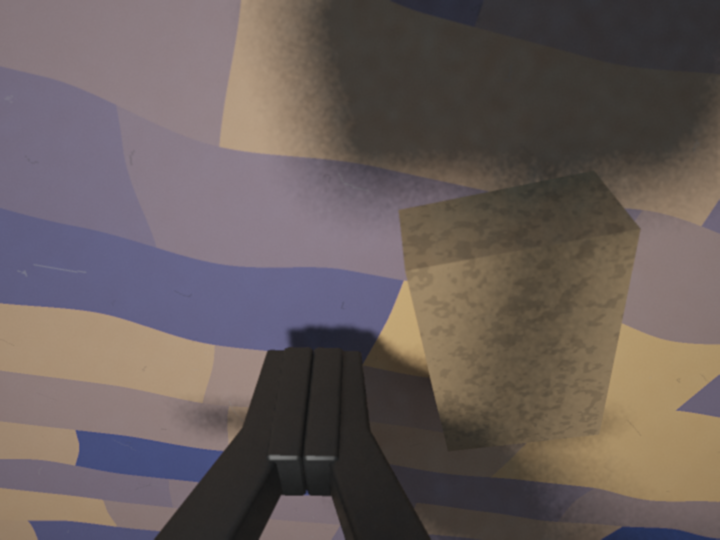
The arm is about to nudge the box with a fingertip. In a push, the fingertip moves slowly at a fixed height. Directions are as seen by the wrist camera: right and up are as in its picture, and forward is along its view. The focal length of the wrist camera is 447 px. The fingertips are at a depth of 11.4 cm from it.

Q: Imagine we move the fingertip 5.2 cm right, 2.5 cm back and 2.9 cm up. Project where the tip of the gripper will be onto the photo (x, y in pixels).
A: (566, 253)

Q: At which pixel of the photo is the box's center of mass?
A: (509, 333)

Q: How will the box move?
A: It slides, and turns clockwise by about 50° (seen from above).

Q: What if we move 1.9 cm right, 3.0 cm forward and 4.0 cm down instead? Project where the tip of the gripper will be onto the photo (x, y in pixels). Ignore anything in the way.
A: (384, 471)
